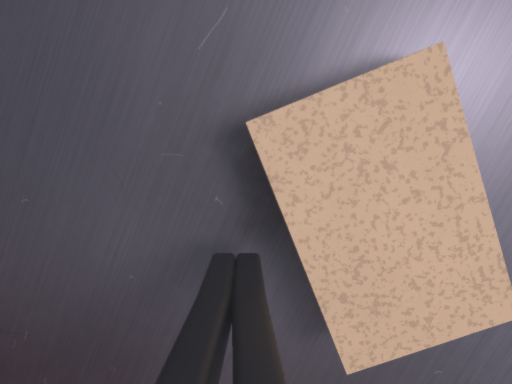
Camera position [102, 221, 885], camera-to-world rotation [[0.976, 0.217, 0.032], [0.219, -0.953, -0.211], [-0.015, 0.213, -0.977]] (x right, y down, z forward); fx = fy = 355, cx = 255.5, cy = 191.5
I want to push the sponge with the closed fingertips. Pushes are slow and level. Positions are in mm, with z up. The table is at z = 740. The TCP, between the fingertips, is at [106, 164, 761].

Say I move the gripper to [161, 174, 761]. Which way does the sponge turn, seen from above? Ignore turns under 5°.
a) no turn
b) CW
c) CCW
c

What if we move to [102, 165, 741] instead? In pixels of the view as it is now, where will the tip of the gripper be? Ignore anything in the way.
[232, 244]

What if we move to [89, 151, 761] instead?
[188, 289]

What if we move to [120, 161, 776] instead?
[273, 303]

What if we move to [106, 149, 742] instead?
[232, 281]
